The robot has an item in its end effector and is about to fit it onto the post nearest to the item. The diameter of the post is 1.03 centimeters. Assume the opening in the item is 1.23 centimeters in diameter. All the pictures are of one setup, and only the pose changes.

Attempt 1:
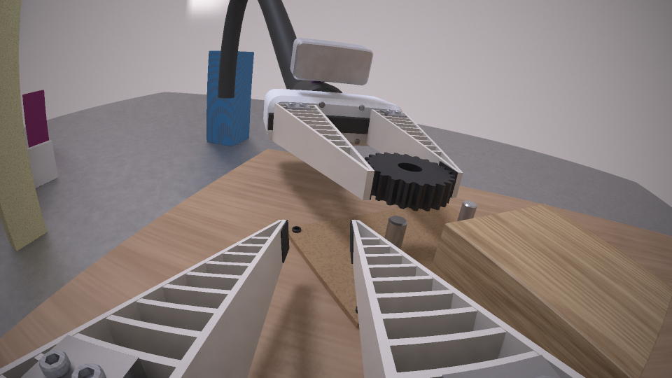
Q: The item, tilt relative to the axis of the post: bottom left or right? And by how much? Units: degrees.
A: 0°
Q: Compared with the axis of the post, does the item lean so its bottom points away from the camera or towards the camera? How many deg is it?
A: 0°
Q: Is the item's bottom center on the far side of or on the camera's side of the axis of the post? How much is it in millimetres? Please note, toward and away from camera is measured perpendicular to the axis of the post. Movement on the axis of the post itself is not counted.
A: 0 mm
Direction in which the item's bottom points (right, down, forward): [-0.12, 0.91, 0.40]

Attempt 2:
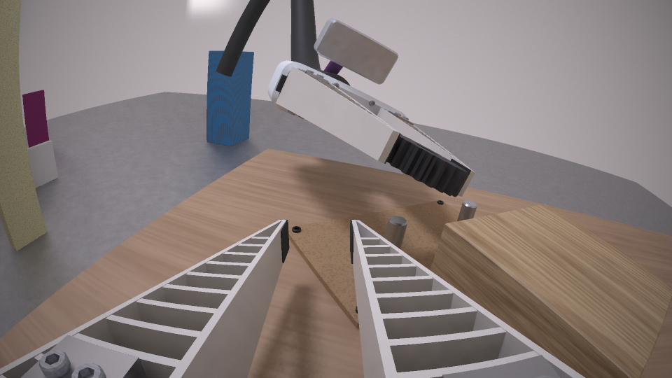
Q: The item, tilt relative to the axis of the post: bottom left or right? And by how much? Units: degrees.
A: Left, 16°
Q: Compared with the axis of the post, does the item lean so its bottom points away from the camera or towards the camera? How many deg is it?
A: Towards, 11°
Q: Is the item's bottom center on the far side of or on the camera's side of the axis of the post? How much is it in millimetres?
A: Camera's side, 5 mm
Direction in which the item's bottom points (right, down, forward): [-0.42, 0.86, 0.28]

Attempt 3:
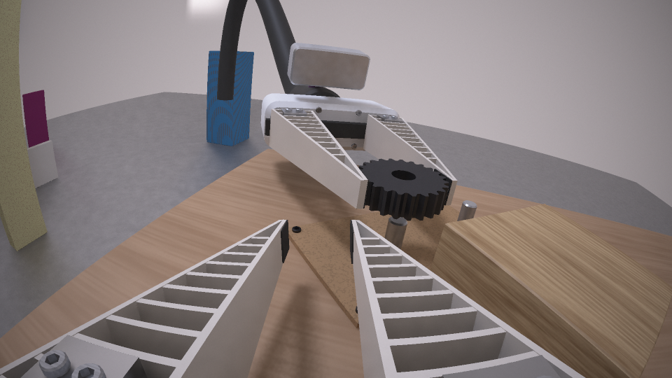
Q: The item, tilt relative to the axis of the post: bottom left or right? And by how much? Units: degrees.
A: Right, 2°
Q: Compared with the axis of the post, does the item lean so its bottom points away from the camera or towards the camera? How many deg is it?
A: Away, 3°
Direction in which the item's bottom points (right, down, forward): [-0.08, 0.90, 0.43]

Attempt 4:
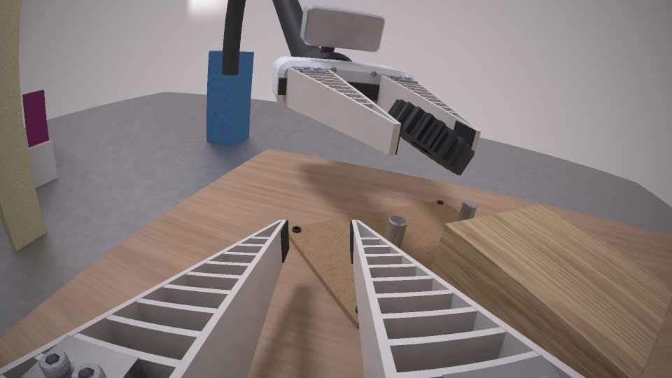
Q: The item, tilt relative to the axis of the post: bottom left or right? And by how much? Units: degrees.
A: Left, 23°
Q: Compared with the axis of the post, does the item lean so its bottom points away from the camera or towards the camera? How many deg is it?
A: Towards, 18°
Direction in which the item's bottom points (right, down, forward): [-0.56, 0.81, 0.18]

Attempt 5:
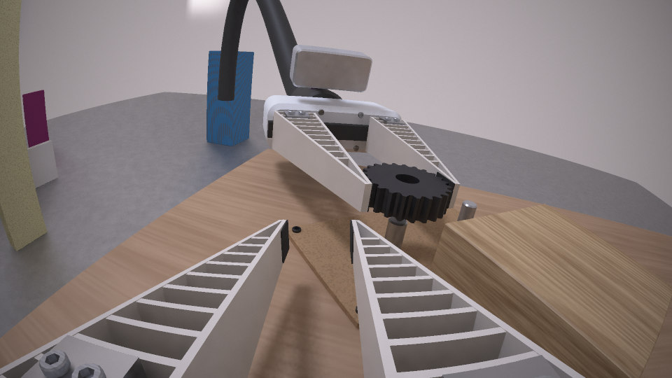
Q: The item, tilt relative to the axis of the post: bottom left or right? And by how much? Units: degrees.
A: 0°
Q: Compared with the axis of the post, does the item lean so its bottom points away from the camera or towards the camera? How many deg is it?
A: 0°
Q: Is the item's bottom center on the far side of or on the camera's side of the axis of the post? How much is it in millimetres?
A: 0 mm
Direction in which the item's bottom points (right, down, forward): [-0.12, 0.91, 0.40]

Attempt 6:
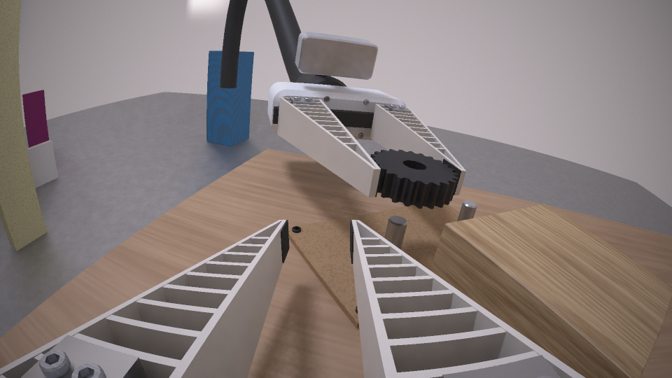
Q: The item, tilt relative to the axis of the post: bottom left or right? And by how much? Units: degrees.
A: Left, 1°
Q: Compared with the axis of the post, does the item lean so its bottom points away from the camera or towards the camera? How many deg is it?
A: Away, 2°
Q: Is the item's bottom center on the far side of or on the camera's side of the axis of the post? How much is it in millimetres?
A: Far side, 4 mm
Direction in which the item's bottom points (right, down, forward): [-0.13, 0.89, 0.43]

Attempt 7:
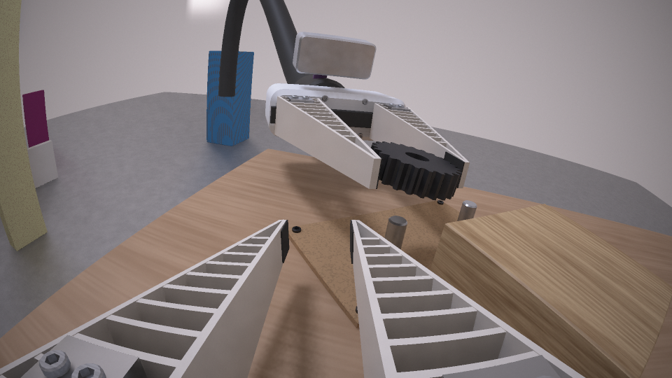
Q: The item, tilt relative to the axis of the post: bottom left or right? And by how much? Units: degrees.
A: Left, 6°
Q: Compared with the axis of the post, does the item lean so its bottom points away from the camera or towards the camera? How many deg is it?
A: Towards, 4°
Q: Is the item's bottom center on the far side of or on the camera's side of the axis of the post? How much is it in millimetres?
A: Camera's side, 1 mm
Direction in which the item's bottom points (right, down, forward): [-0.23, 0.91, 0.36]
